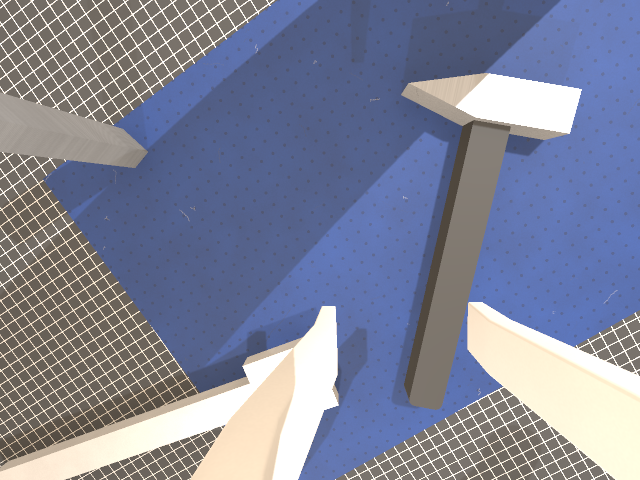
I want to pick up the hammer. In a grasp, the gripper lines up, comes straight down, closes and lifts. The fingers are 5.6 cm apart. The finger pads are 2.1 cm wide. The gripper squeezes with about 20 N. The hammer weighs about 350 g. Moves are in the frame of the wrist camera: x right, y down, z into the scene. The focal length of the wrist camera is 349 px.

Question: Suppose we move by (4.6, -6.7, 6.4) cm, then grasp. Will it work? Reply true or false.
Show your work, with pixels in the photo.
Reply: Open fingertips: (405, 194) and (498, 190)
Their height above the table: 0.8 cm
Way in: clear.
The fingers overlap it by 1.0 cm from their tips.
Width at the pads: 2.9 cm
Once gripped, the pads press on it head-on.
Weight: about 350 g
Center of mass: (492, 125), 4.0 cm horizontally from the middle of where it's gripped
The pads can hold that.
Answer: true
